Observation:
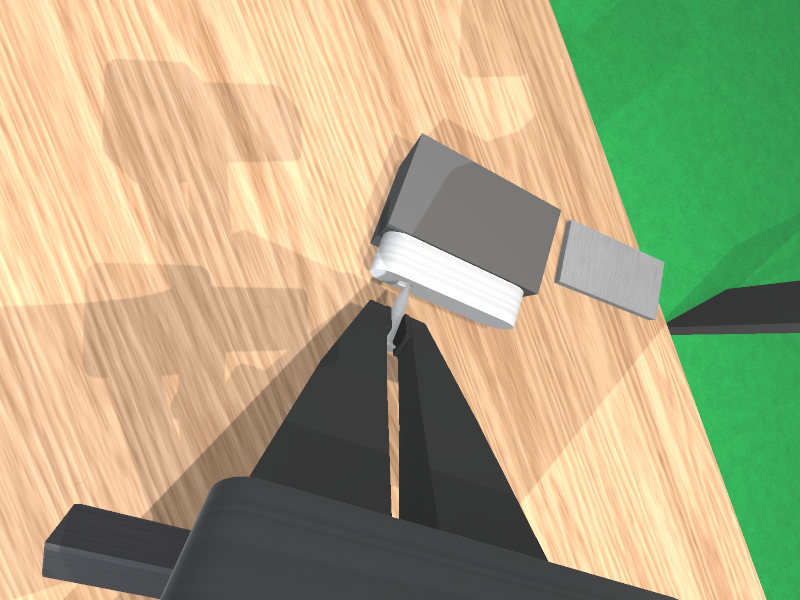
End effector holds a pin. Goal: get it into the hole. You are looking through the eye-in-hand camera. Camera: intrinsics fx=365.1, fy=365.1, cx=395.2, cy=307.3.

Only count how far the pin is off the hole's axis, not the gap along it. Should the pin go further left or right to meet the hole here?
left

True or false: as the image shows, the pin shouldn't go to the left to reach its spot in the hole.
False

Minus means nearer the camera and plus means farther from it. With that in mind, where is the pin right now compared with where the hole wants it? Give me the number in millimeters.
-8.0 mm

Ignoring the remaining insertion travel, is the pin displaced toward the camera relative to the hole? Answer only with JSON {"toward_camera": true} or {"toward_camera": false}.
{"toward_camera": true}

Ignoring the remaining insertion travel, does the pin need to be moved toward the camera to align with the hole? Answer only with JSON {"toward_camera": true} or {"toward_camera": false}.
{"toward_camera": false}

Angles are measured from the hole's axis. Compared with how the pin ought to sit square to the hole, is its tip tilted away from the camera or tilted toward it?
Away from the camera

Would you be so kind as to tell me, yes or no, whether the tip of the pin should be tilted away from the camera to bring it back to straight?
No

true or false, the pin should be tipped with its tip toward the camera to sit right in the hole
true

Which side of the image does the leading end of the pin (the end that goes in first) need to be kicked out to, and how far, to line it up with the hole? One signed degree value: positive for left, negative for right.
3°

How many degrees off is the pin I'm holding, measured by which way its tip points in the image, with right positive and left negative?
3°
